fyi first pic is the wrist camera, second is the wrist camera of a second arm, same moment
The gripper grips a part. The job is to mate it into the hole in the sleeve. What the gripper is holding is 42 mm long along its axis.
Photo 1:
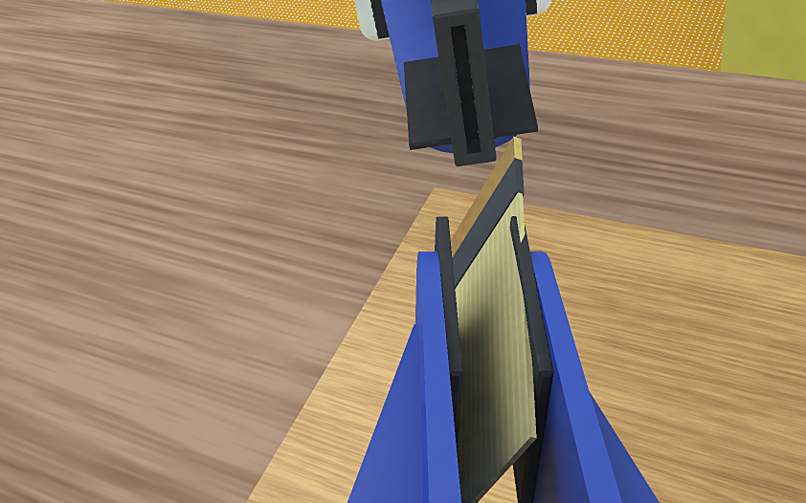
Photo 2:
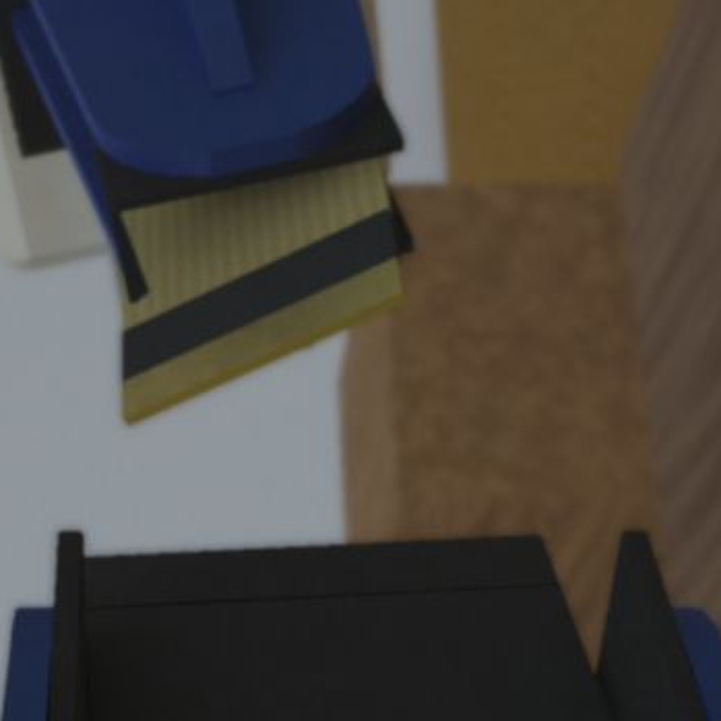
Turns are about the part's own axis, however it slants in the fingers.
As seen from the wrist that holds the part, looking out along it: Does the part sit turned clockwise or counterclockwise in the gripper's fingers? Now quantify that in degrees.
20.0 degrees clockwise
